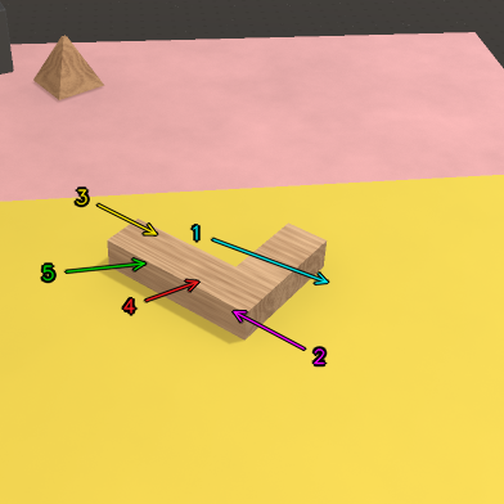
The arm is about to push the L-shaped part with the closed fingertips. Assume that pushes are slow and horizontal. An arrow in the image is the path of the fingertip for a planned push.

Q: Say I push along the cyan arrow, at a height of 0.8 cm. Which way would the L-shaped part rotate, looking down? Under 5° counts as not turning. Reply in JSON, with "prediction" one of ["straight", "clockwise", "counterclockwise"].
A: {"prediction": "clockwise"}
